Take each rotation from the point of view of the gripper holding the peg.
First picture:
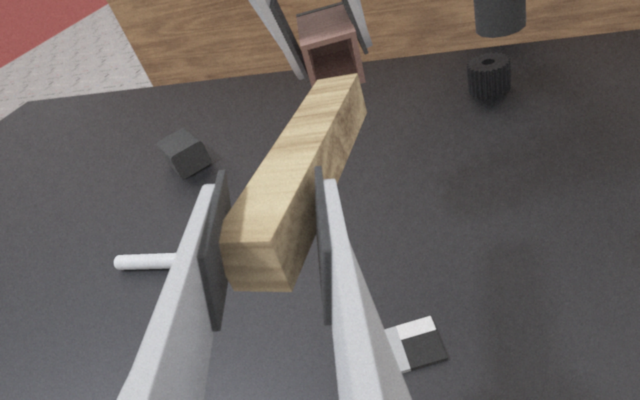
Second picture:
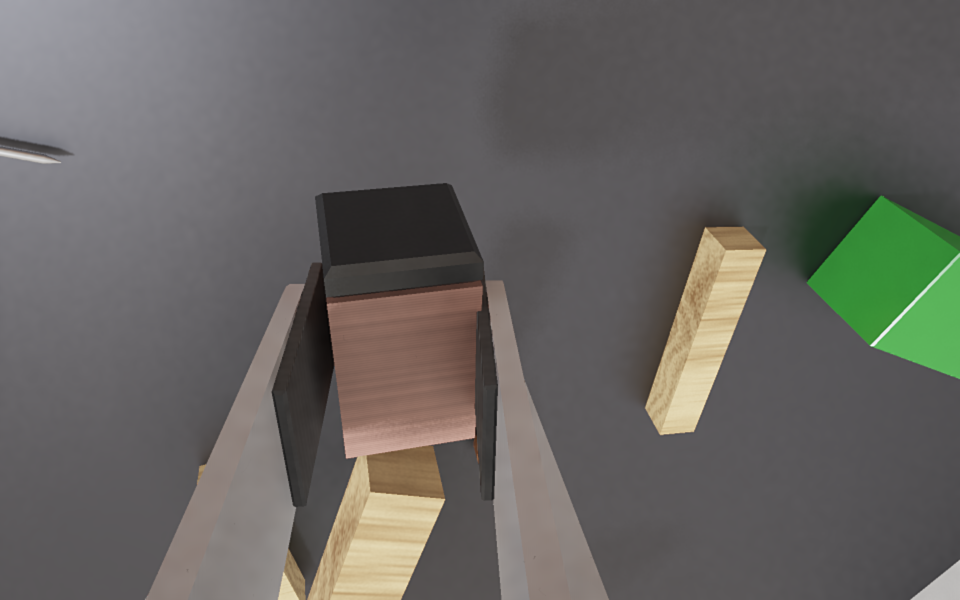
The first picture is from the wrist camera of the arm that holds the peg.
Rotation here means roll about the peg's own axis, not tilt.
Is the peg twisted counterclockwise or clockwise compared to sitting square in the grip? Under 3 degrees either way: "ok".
counterclockwise
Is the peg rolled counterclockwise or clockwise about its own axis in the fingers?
counterclockwise
